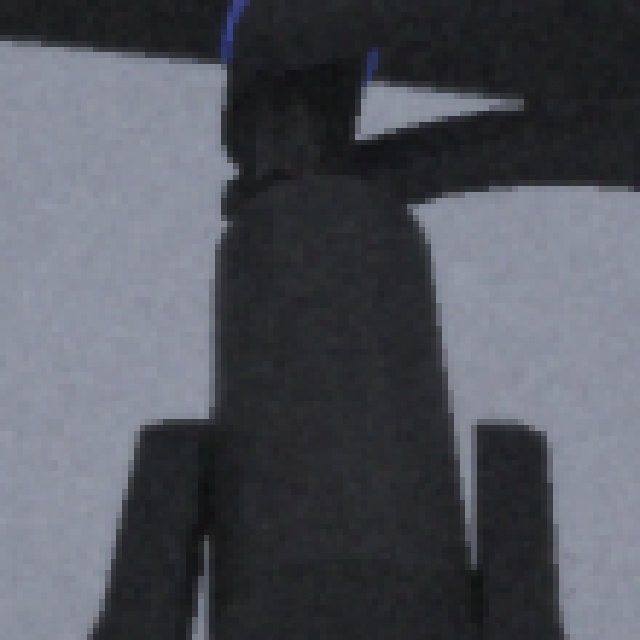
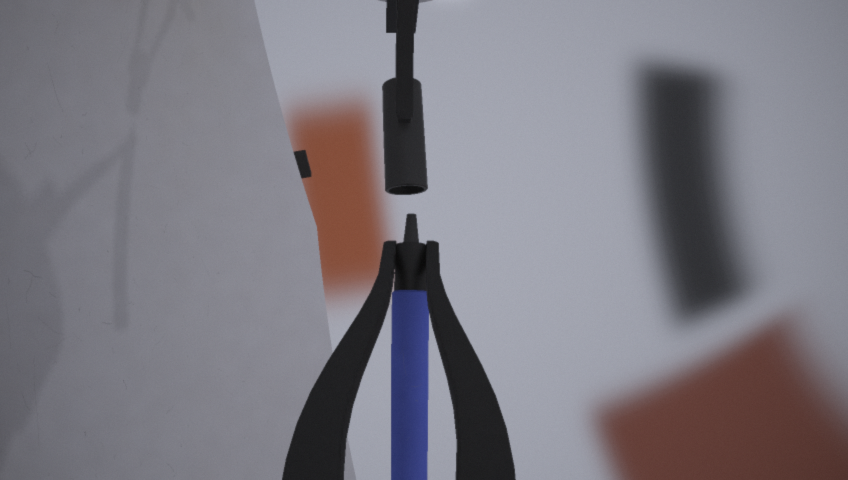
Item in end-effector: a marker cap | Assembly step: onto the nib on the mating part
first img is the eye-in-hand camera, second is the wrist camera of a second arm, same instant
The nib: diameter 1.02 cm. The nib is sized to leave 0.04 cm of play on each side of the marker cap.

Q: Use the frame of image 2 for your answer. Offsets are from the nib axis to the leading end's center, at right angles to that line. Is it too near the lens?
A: Yes

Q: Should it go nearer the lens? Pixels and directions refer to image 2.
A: No

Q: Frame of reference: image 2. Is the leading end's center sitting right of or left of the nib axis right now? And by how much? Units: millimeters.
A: Left, 1.7 mm

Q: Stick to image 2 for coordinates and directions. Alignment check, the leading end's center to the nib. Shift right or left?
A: Right

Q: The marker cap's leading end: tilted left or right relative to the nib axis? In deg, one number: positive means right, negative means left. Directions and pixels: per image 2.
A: +3.9

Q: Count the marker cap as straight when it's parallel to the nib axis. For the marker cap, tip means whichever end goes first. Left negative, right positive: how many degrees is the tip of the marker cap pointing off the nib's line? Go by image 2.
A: 3.9°

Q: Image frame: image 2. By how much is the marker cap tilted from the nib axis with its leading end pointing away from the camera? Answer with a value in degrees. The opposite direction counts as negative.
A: +4.3

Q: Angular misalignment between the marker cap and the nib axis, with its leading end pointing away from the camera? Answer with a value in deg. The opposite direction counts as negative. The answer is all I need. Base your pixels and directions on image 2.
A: +4.3
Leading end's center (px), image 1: [323, 267]
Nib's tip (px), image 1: [279, 191]
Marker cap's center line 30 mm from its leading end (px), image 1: [340, 573]
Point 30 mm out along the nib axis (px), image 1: [243, 434]
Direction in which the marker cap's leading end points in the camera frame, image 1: [-0.05, -0.57, 0.82]
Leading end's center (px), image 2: [406, 190]
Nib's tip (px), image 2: [411, 214]
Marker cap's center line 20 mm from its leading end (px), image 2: [403, 131]
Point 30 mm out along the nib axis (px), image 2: [413, 129]
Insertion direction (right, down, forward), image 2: [-0.01, 0.98, -0.20]
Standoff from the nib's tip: 7.0 mm
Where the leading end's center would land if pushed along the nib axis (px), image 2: [406, 211]
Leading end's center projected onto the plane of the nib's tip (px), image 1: [328, 217]

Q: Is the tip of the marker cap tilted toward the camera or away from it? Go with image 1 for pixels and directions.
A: toward

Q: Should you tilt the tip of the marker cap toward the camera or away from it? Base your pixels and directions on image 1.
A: away
